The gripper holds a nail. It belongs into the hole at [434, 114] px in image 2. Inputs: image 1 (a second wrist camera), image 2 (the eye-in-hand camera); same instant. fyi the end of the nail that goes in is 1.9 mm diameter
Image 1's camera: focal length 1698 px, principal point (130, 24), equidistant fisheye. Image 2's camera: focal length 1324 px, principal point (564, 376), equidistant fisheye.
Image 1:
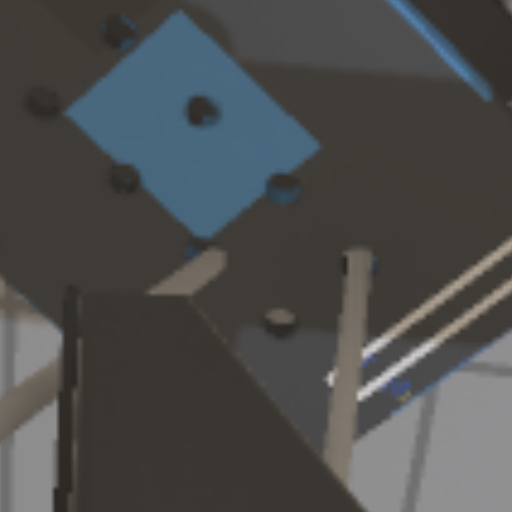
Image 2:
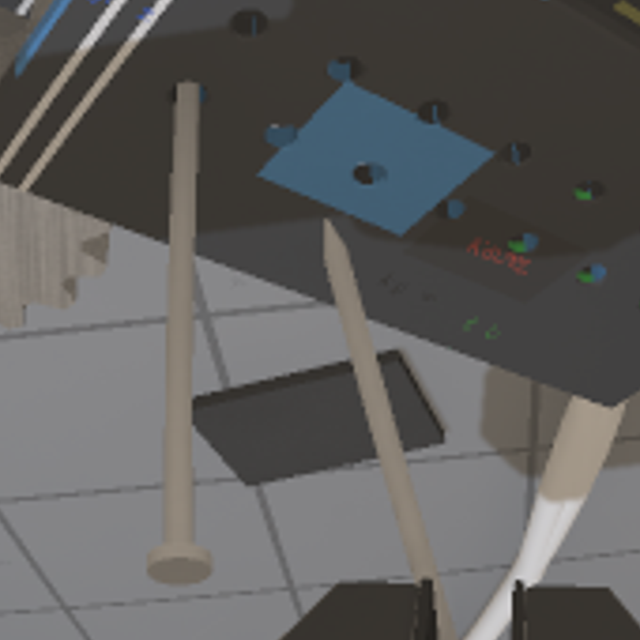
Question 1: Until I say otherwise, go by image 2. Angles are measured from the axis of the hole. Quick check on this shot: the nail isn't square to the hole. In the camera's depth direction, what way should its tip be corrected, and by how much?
Away from the camera, 18°
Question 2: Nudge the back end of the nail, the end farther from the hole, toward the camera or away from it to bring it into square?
Toward the camera
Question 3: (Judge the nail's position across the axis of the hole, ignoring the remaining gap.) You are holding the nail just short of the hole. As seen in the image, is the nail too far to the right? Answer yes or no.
No
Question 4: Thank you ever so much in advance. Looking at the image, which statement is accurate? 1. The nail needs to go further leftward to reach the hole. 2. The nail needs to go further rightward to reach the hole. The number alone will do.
2
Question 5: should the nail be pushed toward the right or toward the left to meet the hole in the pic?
toward the right
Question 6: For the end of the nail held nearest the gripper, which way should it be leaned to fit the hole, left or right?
left
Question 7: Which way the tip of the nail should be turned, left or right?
It should be turned to the right.
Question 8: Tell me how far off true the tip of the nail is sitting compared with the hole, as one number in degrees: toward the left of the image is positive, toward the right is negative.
10°
